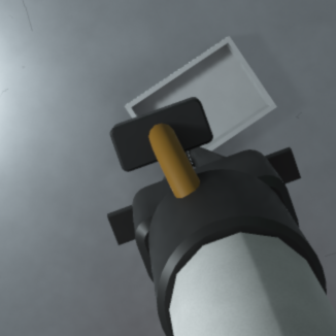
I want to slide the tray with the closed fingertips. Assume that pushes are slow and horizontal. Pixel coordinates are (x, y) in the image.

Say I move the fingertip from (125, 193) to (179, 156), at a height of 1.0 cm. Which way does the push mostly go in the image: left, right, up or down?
right

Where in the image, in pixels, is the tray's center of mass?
(199, 105)

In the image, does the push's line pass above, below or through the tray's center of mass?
Below it

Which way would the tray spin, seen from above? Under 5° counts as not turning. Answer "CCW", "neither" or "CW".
CCW
